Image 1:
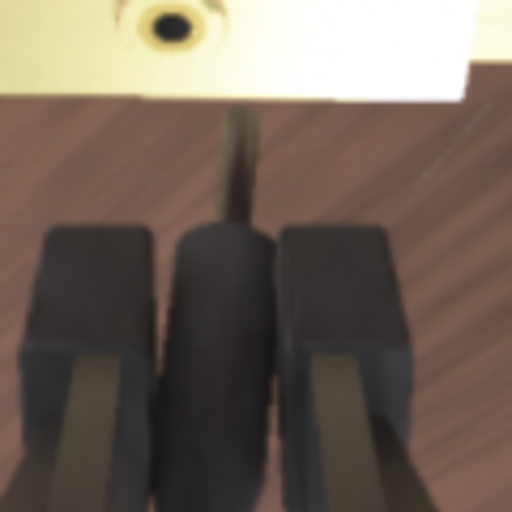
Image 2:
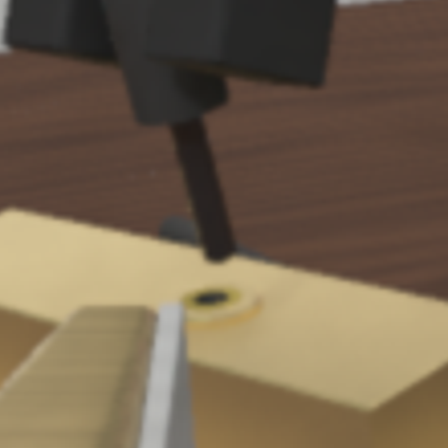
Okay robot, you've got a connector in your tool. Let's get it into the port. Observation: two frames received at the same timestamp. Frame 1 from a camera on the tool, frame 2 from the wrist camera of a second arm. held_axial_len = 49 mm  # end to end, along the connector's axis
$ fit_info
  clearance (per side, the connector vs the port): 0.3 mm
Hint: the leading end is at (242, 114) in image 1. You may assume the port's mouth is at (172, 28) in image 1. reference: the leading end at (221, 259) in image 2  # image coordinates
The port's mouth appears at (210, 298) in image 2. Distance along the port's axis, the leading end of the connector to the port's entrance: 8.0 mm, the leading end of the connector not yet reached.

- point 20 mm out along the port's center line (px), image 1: (168, 163)
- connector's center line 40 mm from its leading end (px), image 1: (208, 454)
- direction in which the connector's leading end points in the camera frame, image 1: [0.09, -0.77, 0.63]
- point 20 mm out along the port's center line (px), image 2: (191, 137)
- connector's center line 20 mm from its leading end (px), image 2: (178, 91)
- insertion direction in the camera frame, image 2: [0.09, 0.92, 0.39]
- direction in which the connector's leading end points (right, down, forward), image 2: [0.22, 0.89, 0.40]
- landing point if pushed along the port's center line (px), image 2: (229, 325)
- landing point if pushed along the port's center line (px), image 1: (241, 63)
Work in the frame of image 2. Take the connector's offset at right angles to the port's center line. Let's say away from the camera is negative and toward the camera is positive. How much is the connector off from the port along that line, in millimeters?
+9 mm
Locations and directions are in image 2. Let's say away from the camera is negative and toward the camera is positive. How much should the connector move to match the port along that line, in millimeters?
-9 mm
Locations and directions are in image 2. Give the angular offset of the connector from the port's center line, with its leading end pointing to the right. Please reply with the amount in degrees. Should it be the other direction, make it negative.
7
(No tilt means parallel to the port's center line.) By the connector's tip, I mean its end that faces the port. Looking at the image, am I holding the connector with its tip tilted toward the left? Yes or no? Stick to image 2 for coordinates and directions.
No
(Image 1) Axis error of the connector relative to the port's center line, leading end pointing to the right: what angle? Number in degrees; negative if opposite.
5
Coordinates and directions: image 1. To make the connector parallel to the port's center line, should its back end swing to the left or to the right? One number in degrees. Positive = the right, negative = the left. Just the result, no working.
5
